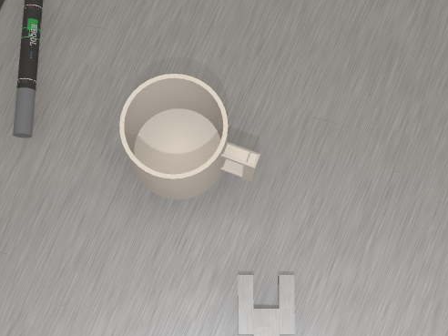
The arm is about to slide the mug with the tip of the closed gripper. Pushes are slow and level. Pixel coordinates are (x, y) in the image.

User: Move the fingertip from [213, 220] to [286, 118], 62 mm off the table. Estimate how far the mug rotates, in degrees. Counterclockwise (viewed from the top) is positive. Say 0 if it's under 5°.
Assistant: 26
